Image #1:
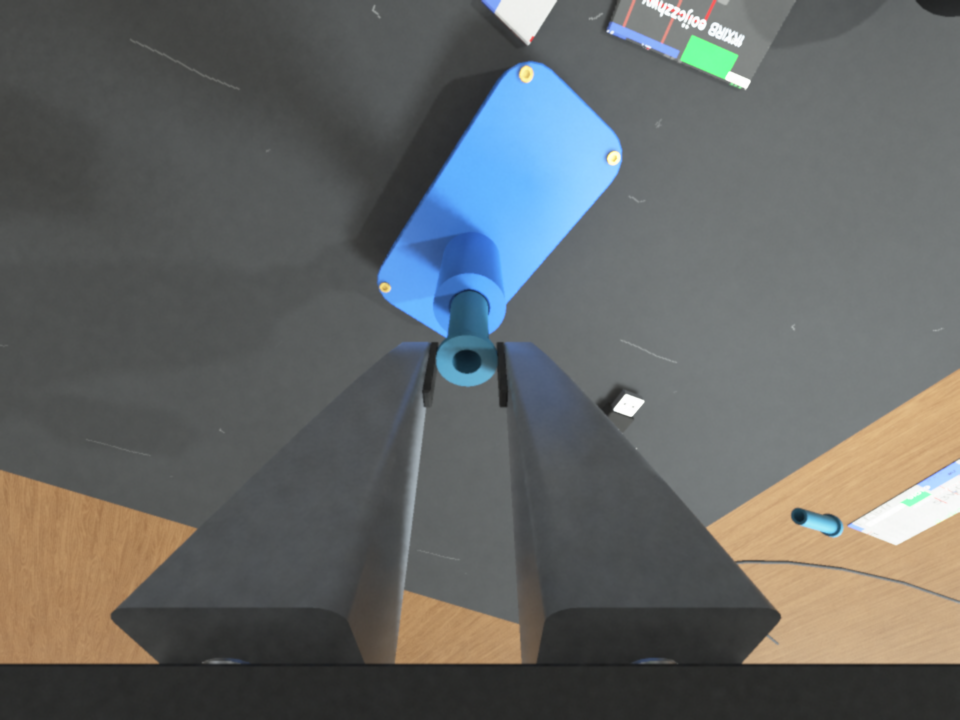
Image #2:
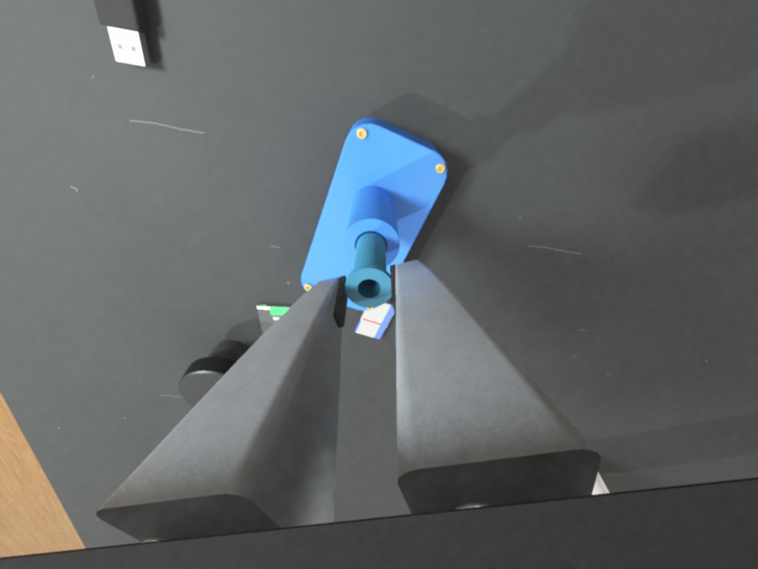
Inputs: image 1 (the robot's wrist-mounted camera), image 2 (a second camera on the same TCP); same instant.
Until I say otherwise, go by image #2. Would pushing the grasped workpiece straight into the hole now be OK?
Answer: Yes. It's lined up and straight, so slide it straight in.
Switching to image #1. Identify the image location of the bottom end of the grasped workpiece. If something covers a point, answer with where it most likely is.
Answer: (469, 308)
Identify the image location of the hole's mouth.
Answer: (469, 307)
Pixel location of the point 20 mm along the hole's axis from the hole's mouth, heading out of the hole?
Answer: (467, 343)
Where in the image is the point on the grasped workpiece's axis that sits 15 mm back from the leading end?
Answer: (468, 333)
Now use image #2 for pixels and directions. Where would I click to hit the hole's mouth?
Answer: (371, 245)
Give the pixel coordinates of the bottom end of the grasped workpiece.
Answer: (371, 245)
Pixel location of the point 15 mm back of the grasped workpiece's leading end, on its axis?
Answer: (370, 266)
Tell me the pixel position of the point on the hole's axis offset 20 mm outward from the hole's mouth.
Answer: (369, 273)
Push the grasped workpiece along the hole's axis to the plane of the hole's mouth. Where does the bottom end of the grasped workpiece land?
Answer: (371, 245)
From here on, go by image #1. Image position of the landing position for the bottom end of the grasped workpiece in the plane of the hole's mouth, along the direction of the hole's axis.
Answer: (469, 307)
